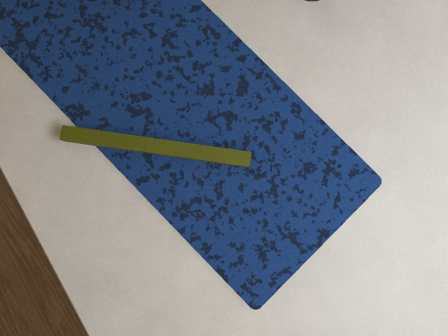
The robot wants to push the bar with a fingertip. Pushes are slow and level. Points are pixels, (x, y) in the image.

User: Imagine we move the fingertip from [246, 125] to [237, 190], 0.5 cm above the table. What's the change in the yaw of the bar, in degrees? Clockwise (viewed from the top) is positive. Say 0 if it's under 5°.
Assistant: 22
